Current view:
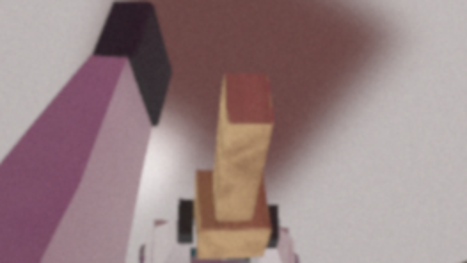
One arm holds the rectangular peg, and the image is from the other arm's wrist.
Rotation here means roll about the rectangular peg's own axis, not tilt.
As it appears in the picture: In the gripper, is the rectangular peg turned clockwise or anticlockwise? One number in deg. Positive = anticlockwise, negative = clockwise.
+5
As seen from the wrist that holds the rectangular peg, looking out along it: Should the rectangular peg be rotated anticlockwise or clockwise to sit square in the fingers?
Anticlockwise
